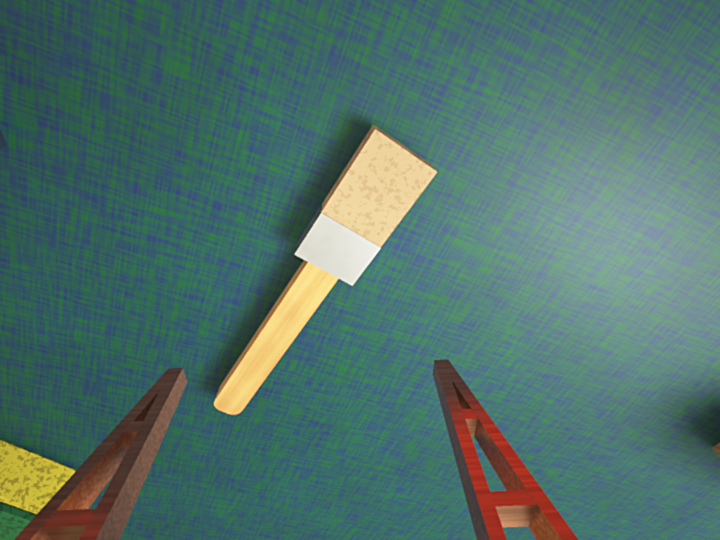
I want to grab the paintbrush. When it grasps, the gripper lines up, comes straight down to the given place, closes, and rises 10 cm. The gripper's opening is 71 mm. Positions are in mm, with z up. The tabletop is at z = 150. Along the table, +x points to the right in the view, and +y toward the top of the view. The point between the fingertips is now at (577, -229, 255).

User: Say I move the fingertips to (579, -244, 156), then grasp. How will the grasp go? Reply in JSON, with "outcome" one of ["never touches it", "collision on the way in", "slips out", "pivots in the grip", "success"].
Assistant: {"outcome": "success"}

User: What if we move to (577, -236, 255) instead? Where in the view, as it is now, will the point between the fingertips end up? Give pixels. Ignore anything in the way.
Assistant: (312, 388)

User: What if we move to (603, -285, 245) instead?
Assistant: (390, 459)

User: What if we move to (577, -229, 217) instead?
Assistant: (317, 298)
